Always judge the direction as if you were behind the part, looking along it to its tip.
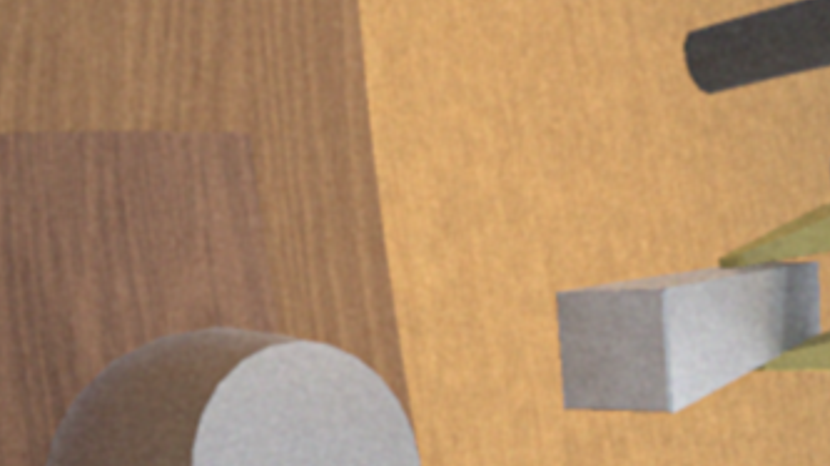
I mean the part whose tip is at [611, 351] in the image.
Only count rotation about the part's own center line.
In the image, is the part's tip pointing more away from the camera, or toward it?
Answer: Toward
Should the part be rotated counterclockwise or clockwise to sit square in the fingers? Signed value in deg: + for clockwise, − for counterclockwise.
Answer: 9
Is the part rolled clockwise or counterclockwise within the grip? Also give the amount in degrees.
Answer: Counterclockwise, 9°
